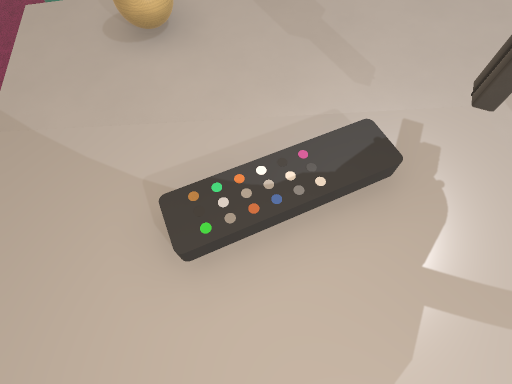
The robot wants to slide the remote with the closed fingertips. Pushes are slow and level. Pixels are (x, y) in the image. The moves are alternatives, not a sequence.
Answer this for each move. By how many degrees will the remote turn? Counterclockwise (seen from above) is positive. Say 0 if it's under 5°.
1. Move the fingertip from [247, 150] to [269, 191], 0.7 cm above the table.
21
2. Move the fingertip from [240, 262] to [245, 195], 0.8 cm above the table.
-23
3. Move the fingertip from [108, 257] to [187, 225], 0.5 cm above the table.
0
